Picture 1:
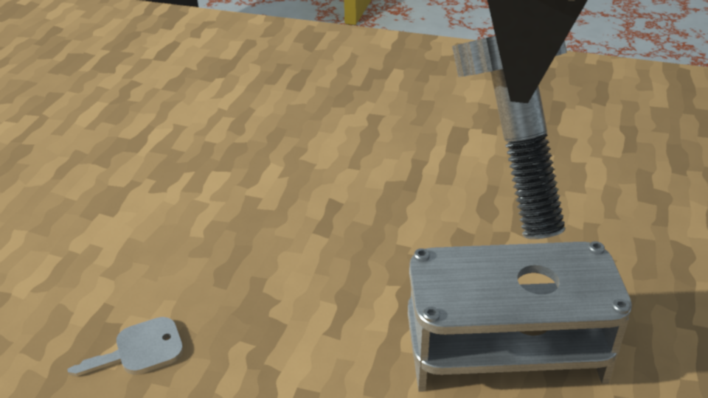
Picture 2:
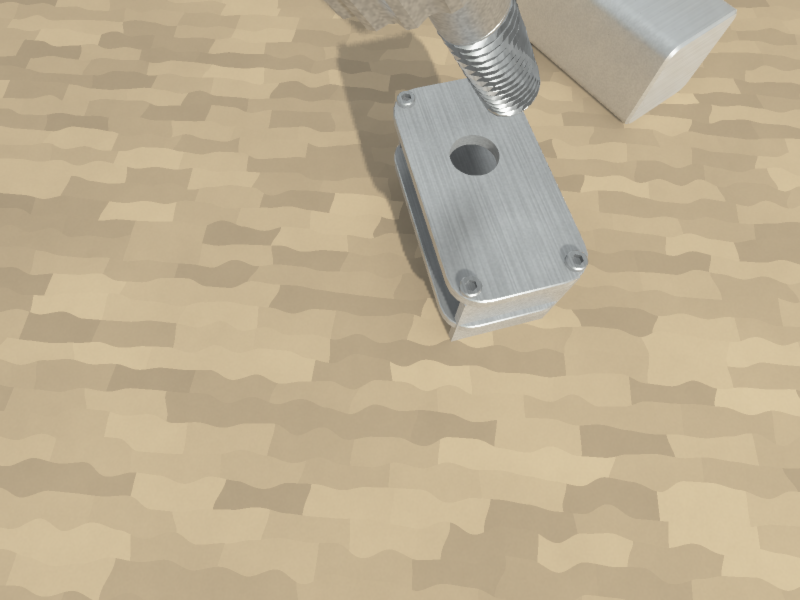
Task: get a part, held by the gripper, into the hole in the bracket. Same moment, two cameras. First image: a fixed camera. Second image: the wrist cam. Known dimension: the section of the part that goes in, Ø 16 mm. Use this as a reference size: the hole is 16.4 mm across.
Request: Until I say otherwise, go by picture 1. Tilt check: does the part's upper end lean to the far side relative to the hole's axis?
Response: Yes
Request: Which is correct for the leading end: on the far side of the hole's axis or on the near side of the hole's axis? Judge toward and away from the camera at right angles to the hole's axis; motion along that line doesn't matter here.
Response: Near side
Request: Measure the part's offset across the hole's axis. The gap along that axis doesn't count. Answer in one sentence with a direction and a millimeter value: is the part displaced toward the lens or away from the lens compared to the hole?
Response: It is displaced 5 mm toward the lens.
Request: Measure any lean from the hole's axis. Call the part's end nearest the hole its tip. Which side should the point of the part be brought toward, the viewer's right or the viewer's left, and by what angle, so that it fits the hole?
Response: The viewer's left, 20°
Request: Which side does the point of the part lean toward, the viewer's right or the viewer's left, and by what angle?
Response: The viewer's right, 20°
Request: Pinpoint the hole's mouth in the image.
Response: (538, 279)
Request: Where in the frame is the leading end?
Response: (544, 233)
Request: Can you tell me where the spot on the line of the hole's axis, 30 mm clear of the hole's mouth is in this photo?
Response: (549, 222)
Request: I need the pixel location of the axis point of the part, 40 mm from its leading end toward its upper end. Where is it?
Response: (523, 127)
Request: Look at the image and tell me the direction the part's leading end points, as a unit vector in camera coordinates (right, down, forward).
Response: [0.23, 0.96, 0.16]
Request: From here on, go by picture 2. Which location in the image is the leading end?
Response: (510, 88)
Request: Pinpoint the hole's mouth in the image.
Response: (474, 154)
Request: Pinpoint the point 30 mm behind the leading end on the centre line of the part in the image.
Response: (480, 25)
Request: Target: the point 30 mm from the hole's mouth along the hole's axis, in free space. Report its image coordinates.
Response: (492, 81)
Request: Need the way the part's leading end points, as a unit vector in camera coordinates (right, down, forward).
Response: [0.43, 0.03, 0.90]
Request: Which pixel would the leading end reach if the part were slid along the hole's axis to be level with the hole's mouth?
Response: (490, 158)
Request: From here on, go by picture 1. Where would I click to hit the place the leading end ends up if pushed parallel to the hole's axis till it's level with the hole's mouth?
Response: (534, 288)
